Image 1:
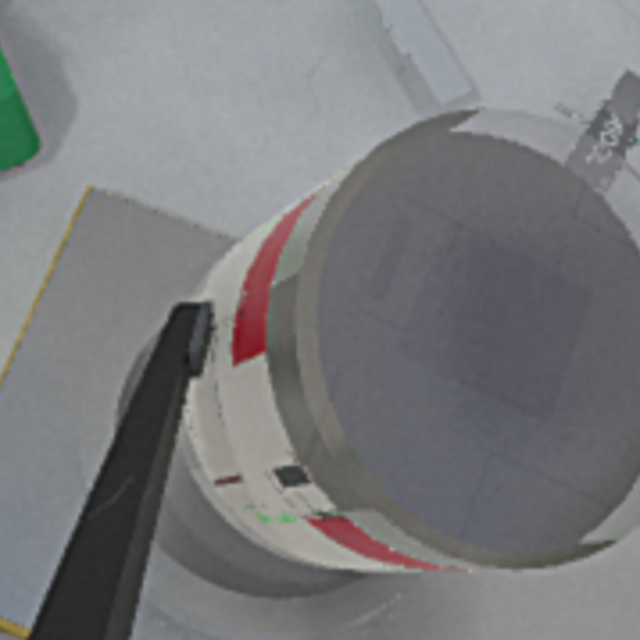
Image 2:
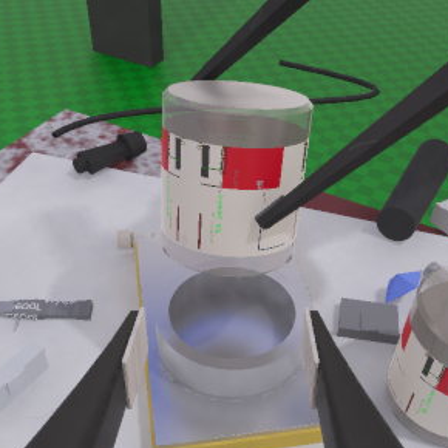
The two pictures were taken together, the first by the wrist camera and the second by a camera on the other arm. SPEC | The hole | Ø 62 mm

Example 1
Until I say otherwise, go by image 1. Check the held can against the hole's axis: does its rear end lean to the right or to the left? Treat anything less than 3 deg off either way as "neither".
right
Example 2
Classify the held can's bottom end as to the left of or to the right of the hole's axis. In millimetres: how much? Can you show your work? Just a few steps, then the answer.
Bottom at (340, 390), hole at (278, 437)
Gap along the axis ≈ 33.0 mm
Pushed straight in, it lands at (317, 440)
Its miss has a component of 37.0 px to the right
Scale that way ≈ 5.29 px/mm
Offset = 37.0 / 5.29 = 7.0 mm
Answer: right, 7.0 mm
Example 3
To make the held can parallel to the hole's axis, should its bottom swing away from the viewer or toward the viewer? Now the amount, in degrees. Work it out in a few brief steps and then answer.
Bottom at (340, 390)
50 mm back along its center line: (467, 350)
If it were straight, that would be at (390, 286)
The difference has a component of 24.4 px toward the viewer
At about 6.74 px/mm, that's 24.4 / 6.74 = 3.6 mm
Its rear end leans asin(3.6 / 50) = 4° that way, so its bottom points away from the viewer
Answer: toward, 4 deg
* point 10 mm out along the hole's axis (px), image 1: (283, 423)
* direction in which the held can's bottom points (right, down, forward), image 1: [-0.44, 0.15, 0.88]
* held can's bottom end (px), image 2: (227, 248)
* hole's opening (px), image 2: (232, 309)
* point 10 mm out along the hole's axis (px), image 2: (233, 294)
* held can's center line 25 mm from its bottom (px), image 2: (231, 196)
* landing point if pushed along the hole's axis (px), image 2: (225, 299)
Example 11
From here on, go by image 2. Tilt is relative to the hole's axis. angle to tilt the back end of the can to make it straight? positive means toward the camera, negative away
+16°
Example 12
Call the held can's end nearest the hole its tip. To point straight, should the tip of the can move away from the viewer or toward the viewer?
away
